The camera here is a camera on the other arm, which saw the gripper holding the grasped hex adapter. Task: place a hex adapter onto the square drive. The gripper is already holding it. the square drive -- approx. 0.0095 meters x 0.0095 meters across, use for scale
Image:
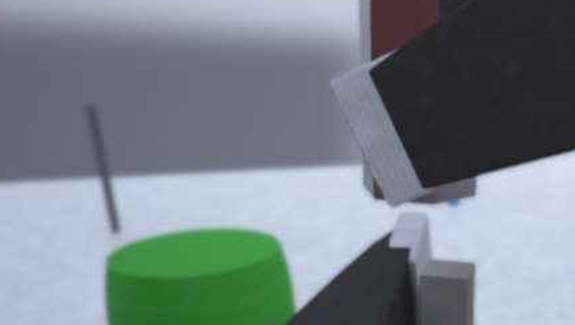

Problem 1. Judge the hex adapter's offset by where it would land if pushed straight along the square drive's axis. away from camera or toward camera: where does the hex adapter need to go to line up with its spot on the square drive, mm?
away from camera, 6 mm
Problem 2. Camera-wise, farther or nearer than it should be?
Nearer
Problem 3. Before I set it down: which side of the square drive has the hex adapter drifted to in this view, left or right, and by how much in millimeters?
Left, 5 millimeters
